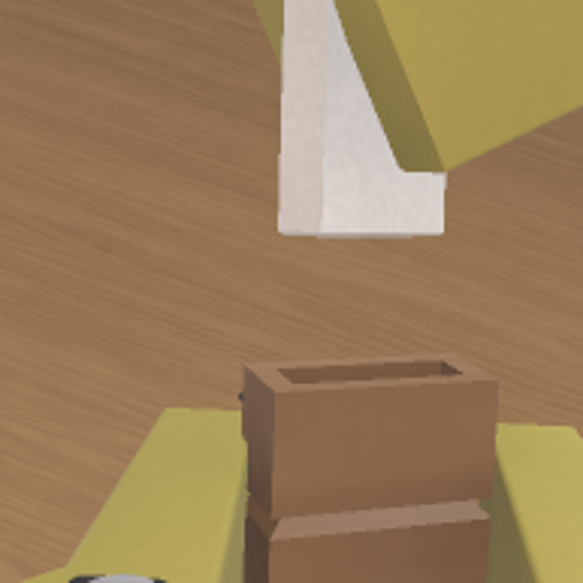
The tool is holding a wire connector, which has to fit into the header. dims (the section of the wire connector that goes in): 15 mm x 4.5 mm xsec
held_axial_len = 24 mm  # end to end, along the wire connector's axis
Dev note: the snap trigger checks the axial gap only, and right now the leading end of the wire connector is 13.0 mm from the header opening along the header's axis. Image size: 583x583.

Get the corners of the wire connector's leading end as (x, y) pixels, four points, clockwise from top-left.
[278, 234], [401, 234], [443, 236], [321, 236]
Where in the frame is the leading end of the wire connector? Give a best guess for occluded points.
[364, 235]
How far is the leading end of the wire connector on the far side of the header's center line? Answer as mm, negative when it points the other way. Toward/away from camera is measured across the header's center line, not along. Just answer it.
-7.9
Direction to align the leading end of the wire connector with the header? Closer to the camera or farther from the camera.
Farther
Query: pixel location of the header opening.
[370, 371]
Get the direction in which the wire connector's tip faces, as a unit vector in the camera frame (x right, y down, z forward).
[-0.02, 1.00, -0.02]
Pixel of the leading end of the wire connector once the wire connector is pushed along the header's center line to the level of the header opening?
[357, 395]
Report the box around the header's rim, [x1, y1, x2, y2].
[275, 360, 465, 384]
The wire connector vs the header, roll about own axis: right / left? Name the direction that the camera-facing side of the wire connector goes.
Right
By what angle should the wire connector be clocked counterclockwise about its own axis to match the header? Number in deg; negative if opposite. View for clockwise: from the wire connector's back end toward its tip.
-29
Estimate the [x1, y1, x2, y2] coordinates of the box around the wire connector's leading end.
[278, 234, 443, 236]
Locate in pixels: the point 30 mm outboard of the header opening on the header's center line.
[386, 22]
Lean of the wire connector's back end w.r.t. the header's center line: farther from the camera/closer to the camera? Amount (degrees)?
7° farther
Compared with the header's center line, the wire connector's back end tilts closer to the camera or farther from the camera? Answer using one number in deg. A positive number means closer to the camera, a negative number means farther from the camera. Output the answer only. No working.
-7
